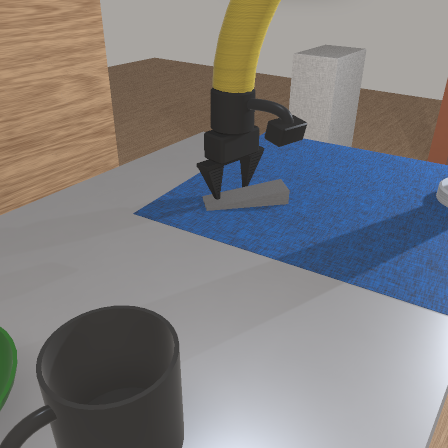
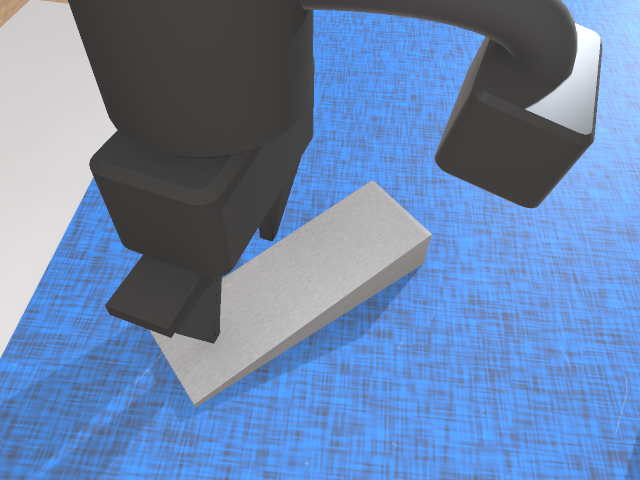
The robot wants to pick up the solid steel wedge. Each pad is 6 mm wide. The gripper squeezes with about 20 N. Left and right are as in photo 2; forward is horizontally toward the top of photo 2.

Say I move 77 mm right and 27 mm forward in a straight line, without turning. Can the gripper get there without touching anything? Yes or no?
No
